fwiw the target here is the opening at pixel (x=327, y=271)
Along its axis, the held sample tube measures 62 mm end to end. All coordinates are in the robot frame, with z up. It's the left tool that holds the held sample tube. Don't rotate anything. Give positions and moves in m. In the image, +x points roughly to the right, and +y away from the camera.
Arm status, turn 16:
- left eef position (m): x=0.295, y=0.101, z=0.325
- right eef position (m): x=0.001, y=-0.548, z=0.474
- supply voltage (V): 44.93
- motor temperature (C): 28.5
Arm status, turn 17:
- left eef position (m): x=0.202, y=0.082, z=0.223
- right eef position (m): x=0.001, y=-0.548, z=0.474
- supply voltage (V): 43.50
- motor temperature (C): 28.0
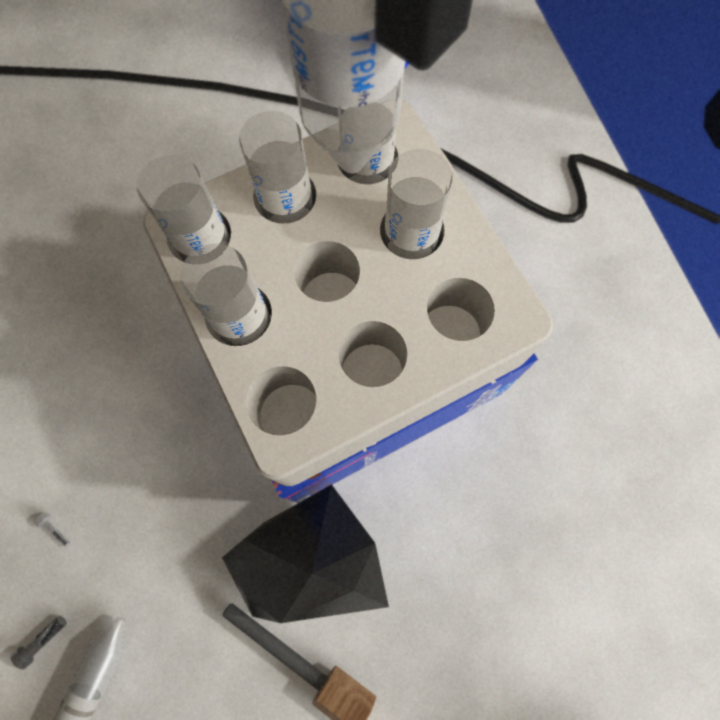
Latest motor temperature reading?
28.0 C
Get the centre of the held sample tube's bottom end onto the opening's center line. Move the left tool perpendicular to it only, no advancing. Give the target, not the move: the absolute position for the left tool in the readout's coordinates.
x=0.191, y=0.090, z=0.223
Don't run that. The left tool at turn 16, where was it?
x=0.295, y=0.101, z=0.325
